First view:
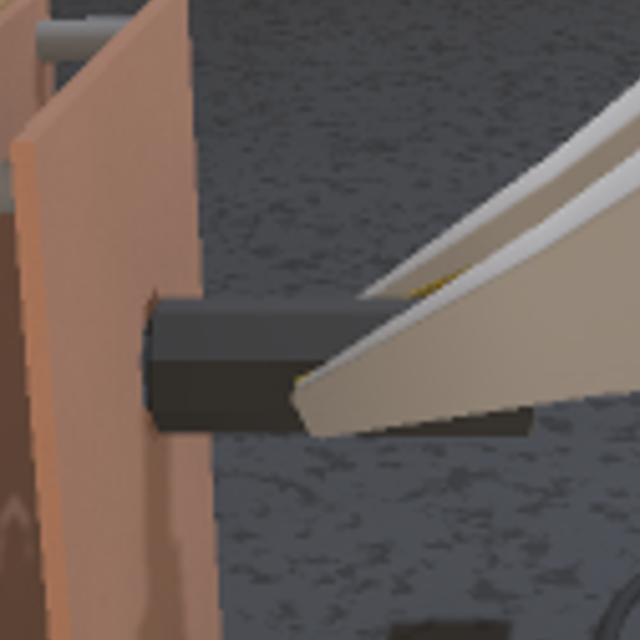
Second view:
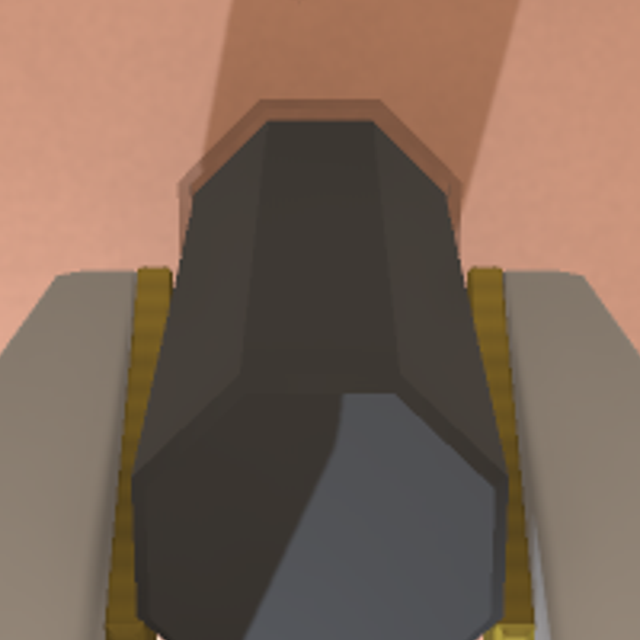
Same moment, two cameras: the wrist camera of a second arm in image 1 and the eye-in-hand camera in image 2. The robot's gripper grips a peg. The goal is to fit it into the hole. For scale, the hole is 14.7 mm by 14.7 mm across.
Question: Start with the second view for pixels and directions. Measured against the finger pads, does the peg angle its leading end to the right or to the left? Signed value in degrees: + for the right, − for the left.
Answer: 0
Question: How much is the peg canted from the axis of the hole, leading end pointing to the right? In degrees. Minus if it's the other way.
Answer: 0
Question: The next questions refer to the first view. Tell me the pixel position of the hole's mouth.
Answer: (155, 365)
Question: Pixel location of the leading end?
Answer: (156, 365)
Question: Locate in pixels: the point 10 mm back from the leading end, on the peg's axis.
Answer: (246, 365)
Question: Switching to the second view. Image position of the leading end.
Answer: (319, 239)
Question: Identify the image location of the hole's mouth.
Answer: (319, 238)
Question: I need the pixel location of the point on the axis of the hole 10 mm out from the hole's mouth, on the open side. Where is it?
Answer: (319, 292)
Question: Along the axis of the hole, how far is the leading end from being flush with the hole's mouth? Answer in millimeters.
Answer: 0 mm
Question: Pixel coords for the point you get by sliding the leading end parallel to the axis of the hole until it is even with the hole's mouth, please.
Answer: (319, 238)
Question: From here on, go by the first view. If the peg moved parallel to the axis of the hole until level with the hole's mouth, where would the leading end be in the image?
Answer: (155, 365)
